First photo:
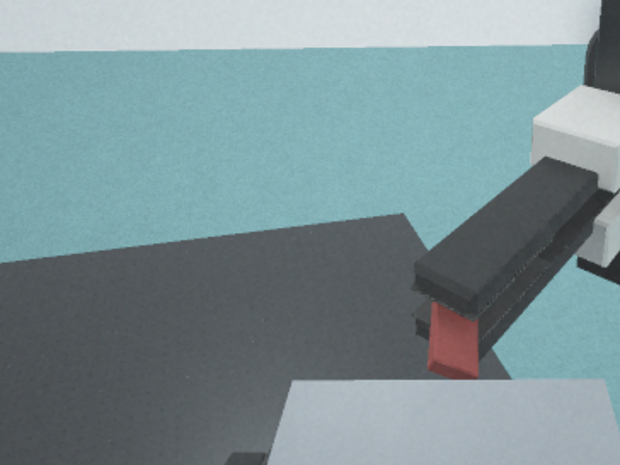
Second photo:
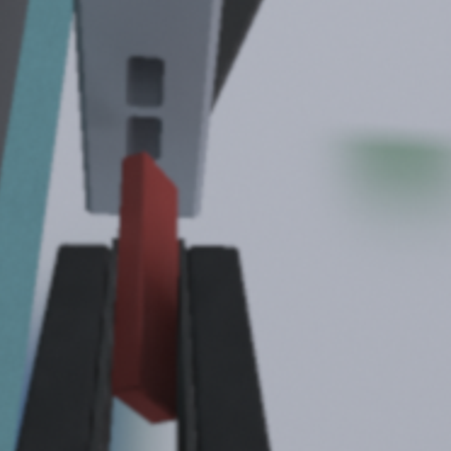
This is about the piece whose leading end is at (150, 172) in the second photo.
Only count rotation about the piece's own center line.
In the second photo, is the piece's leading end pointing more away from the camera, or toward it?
Away

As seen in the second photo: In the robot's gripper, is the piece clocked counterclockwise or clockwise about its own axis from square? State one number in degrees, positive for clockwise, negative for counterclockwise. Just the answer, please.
-27

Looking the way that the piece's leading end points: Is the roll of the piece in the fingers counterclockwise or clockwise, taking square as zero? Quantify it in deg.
Counterclockwise, 27°
